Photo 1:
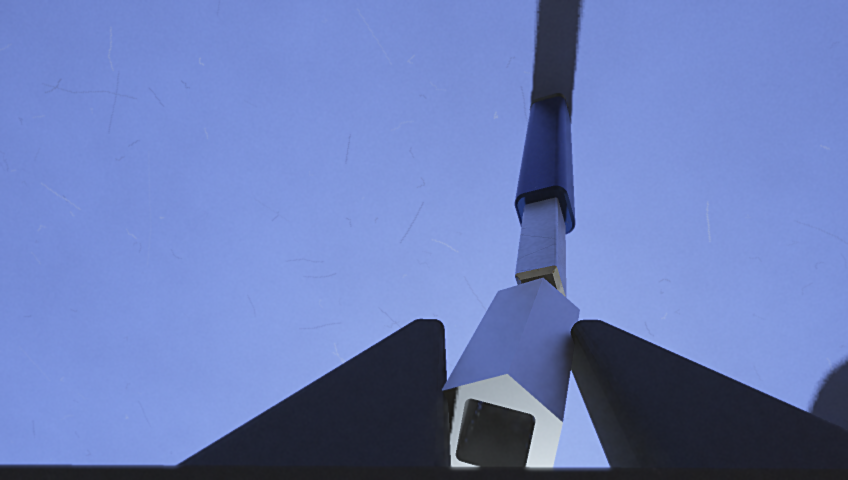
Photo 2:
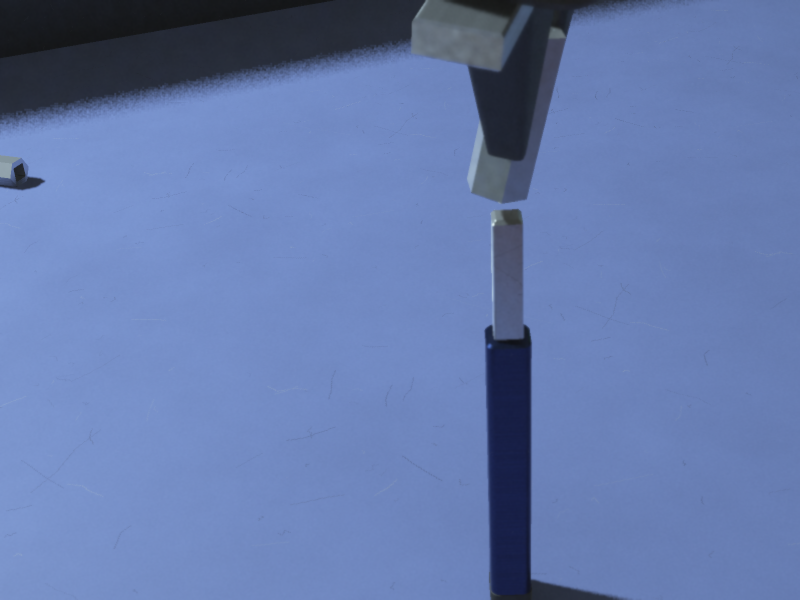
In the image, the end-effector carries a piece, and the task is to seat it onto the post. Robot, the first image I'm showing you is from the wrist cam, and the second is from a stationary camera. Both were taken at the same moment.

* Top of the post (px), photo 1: (540, 290)
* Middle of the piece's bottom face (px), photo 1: (534, 321)
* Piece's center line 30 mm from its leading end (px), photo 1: (501, 417)
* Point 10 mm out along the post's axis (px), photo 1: (538, 326)
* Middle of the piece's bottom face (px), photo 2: (496, 190)
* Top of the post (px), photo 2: (506, 214)
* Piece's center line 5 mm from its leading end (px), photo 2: (501, 168)
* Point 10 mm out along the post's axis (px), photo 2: (506, 170)
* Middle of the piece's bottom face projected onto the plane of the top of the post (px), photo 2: (496, 212)
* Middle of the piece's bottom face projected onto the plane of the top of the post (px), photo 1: (535, 304)

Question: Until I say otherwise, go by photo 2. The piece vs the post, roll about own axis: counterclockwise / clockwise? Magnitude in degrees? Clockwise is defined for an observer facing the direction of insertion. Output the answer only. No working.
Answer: Clockwise, 25°

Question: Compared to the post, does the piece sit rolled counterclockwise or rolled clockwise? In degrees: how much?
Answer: Clockwise, 25°

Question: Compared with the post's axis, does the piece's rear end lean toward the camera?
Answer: No

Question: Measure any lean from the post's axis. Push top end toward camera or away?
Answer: toward

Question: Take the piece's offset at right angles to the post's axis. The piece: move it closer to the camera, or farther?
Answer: Closer

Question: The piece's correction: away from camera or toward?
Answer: Toward the camera.
